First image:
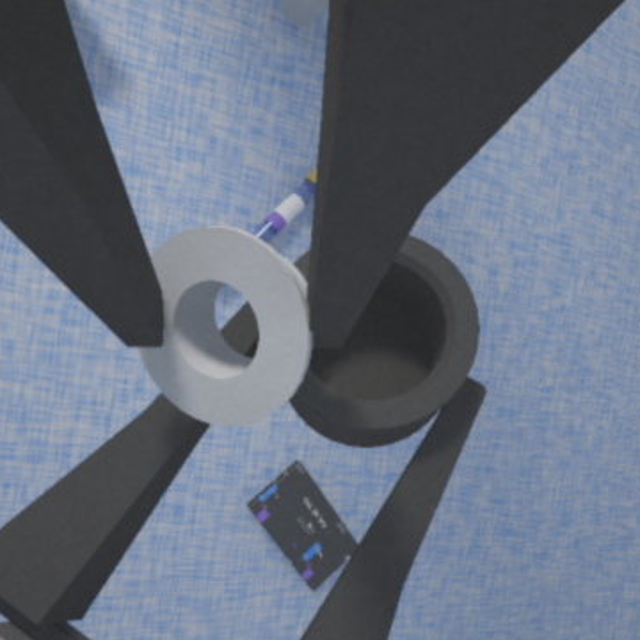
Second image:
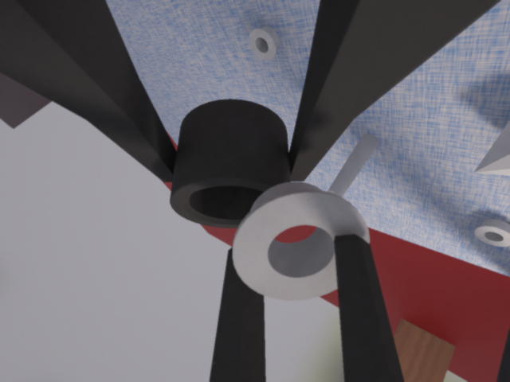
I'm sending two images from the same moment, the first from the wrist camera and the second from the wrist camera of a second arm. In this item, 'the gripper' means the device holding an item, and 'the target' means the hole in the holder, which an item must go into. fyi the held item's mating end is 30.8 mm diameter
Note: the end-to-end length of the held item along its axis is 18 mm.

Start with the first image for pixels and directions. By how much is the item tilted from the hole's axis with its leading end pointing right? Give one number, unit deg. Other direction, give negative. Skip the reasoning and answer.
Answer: 23

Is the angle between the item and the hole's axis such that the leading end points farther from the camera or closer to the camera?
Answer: Farther

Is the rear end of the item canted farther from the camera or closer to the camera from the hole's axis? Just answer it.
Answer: Closer

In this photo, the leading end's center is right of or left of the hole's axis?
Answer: Left

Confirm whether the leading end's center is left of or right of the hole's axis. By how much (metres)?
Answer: 0.0273 m left

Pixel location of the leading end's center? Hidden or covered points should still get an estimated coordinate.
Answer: (253, 315)

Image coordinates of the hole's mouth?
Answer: (371, 325)

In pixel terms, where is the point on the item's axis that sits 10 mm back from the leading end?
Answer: (232, 323)

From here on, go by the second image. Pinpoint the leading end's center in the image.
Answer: (291, 220)

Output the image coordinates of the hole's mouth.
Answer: (231, 208)

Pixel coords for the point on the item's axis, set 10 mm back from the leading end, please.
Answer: (296, 237)

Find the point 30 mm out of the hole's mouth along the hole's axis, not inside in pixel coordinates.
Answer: (229, 281)

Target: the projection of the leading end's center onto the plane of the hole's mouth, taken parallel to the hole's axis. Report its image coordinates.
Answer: (289, 191)

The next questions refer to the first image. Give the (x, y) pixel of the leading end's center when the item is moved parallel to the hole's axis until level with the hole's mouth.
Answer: (259, 330)
